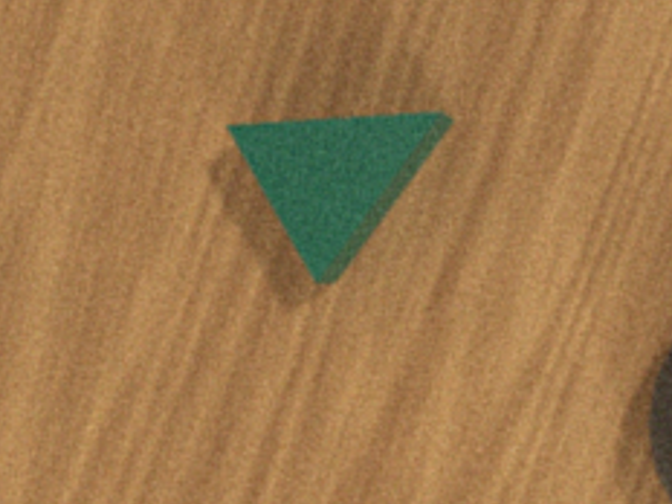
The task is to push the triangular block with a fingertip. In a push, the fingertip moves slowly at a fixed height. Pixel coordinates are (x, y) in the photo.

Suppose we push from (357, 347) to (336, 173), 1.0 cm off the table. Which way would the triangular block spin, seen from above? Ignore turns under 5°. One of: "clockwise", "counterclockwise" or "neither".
clockwise
